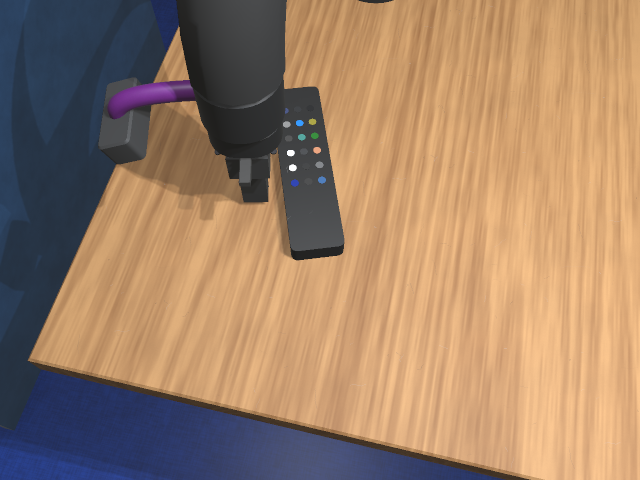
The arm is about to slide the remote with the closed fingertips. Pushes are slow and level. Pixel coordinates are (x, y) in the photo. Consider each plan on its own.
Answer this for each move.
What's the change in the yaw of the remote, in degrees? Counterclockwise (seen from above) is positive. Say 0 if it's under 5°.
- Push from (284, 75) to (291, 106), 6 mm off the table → 0
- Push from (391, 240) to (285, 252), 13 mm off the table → -29
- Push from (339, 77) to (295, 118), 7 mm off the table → 15
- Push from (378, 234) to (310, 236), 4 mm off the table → -19
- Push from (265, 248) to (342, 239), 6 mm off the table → 28
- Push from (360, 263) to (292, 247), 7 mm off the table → -22
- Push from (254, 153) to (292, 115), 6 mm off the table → -16
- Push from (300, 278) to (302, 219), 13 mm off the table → 0
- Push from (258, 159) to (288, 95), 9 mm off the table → -13
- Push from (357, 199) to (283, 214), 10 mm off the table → -34
